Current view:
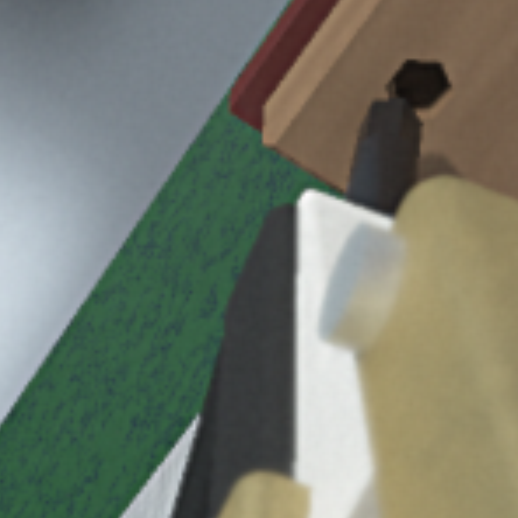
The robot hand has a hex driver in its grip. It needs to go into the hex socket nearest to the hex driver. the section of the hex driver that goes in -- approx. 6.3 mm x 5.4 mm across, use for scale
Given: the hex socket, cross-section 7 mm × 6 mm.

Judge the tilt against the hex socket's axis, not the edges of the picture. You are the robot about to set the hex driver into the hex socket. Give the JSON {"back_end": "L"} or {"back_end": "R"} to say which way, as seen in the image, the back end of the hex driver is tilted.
{"back_end": "L"}

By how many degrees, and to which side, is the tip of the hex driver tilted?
5° to the right

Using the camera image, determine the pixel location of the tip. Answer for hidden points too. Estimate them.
[391, 124]

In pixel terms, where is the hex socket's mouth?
[419, 90]

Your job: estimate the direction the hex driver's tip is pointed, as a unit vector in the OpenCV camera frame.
[0.10, -0.59, 0.80]

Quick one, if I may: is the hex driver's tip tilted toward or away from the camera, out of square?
Away

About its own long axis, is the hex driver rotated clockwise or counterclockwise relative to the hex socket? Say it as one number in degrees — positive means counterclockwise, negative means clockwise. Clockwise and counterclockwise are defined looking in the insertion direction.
12

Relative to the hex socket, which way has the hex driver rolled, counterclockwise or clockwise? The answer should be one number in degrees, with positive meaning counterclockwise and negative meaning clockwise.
12

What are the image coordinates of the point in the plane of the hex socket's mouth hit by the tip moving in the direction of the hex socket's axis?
[390, 109]

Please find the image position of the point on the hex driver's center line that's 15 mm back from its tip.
[381, 187]

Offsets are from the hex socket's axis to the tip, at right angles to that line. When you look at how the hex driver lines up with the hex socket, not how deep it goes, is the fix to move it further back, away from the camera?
No

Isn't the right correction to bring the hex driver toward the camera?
Yes

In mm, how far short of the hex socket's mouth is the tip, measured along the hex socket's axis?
3.3 mm
